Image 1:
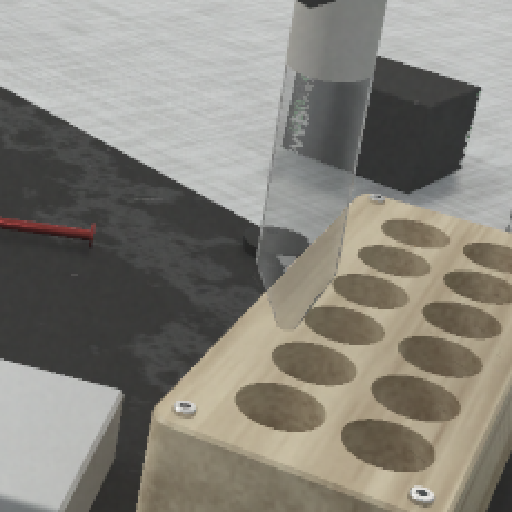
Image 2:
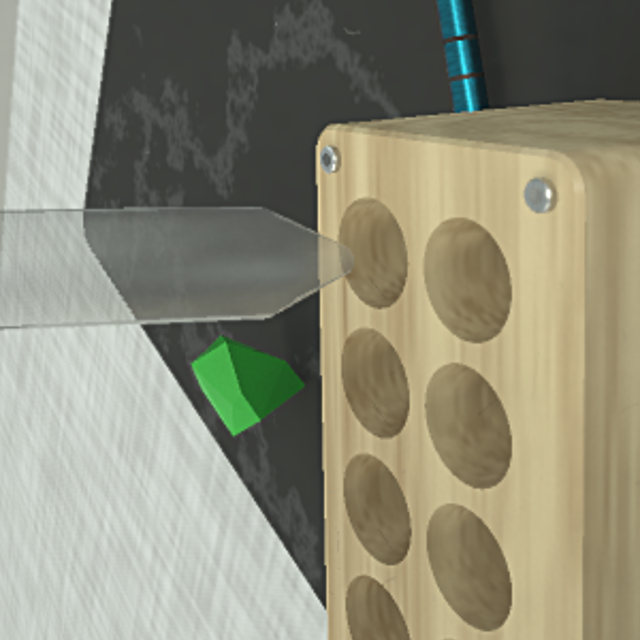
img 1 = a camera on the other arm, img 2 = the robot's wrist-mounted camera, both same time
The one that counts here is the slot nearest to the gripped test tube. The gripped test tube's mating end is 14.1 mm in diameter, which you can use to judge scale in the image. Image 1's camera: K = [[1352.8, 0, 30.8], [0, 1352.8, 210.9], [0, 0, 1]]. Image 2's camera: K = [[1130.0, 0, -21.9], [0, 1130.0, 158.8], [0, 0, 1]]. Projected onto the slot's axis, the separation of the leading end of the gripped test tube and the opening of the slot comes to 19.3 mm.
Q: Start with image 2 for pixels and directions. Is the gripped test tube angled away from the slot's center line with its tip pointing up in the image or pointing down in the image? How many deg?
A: 5 degrees down
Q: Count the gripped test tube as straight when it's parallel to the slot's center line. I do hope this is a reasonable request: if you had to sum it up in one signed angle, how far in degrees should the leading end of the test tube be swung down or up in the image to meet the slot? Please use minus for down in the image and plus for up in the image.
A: +5°
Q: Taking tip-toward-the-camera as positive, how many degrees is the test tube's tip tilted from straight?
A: -2 degrees
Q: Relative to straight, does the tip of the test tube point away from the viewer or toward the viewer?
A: away
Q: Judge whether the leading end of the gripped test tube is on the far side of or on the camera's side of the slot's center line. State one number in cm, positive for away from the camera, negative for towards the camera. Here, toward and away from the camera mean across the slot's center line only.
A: -0.22
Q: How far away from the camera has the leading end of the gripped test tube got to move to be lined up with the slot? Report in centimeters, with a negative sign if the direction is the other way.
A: 0.22
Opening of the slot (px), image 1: (280, 406)
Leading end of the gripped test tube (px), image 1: (286, 325)
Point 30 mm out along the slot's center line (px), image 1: (310, 263)
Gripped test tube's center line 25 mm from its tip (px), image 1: (307, 202)
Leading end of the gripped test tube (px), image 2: (345, 260)
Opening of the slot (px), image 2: (465, 279)
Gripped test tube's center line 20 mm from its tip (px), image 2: (208, 263)
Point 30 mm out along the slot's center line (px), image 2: (271, 308)
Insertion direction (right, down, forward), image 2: [0.96, -0.09, 0.28]
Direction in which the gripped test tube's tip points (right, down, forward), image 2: [0.95, 0.00, 0.30]
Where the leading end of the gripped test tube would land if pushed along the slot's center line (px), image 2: (468, 243)
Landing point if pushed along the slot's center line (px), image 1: (267, 416)
